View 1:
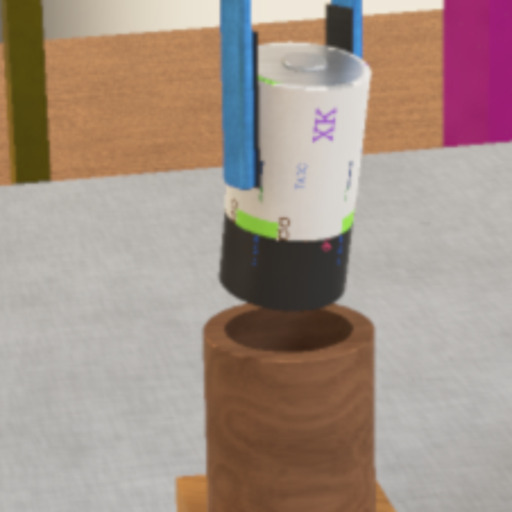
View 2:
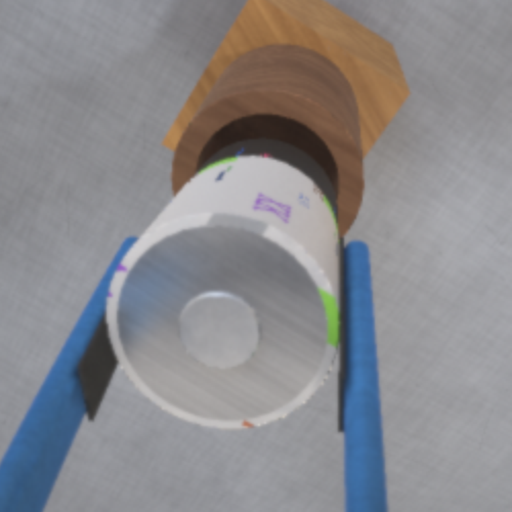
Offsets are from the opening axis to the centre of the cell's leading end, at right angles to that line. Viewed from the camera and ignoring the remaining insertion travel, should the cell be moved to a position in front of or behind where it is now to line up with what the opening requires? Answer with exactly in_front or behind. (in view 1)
in_front
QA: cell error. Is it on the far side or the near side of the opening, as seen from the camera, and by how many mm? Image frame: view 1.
Far side, 1.5 mm
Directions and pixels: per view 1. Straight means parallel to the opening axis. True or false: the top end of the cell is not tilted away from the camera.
True
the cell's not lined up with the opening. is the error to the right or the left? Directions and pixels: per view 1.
to the left
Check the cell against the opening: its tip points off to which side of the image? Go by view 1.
Left
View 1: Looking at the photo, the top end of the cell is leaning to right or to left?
right
